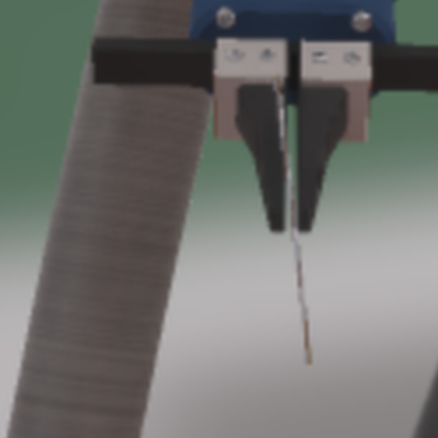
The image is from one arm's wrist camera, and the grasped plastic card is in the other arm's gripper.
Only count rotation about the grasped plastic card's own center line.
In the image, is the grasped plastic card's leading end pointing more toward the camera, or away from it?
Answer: Toward
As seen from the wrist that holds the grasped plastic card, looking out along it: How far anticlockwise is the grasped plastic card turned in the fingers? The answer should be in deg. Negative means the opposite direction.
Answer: -8
